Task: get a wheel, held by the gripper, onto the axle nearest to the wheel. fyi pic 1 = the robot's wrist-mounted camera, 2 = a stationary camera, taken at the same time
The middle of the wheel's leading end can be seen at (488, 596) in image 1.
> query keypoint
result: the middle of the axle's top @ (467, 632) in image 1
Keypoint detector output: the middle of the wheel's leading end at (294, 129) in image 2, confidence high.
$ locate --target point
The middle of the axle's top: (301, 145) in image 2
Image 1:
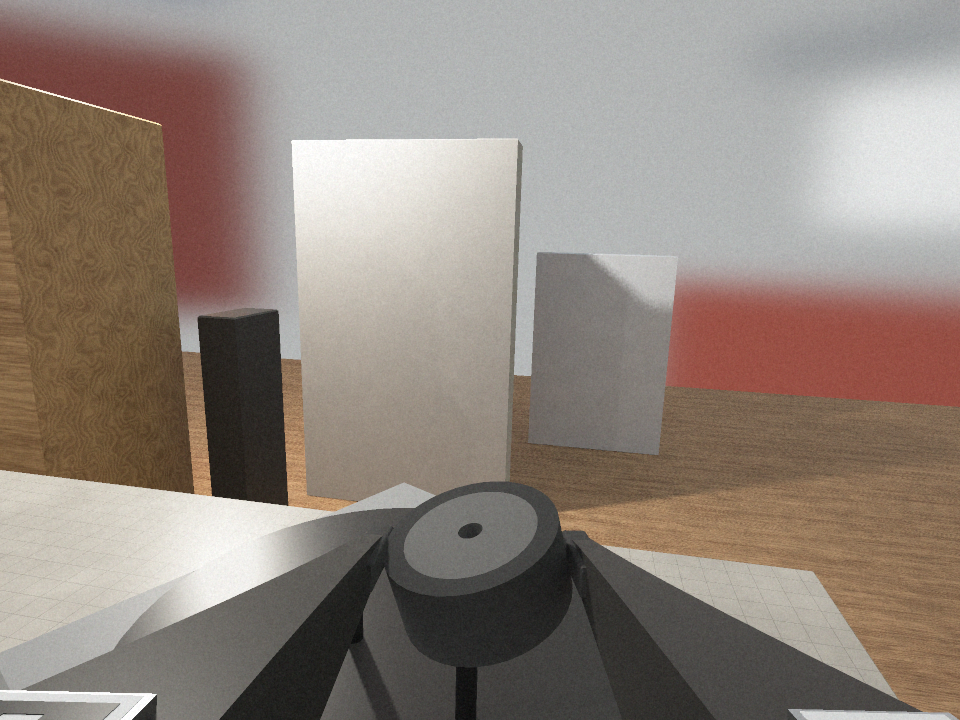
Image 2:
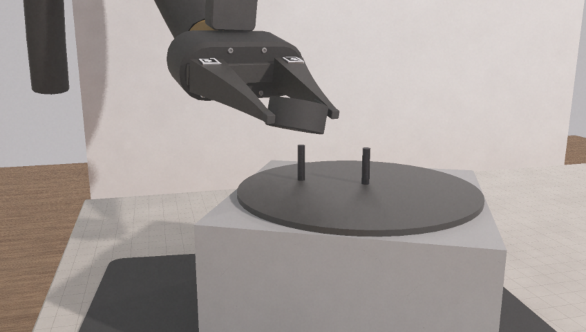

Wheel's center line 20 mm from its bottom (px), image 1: (471, 536)
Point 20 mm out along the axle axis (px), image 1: (469, 569)
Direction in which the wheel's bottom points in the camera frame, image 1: [0.21, 0.93, 0.31]
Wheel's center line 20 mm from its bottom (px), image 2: (298, 104)
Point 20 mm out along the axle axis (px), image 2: (301, 120)
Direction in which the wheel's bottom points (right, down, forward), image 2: [-0.17, 0.99, 0.03]
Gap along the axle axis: 13 mm
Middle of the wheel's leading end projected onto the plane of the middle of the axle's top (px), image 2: (294, 145)
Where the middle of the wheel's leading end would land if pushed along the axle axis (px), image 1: (486, 637)
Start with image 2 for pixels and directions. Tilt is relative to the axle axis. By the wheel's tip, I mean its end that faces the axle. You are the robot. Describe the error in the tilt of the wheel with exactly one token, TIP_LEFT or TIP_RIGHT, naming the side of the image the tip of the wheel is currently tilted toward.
TIP_LEFT
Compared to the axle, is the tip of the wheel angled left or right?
Left.
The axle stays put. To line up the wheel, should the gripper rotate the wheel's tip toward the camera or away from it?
Rotate the tip 12° away from the camera.
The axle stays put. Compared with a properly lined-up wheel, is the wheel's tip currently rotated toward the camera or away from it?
The tip is rotated 12° toward the camera.
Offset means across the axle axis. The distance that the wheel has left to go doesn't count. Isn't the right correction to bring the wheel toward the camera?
No
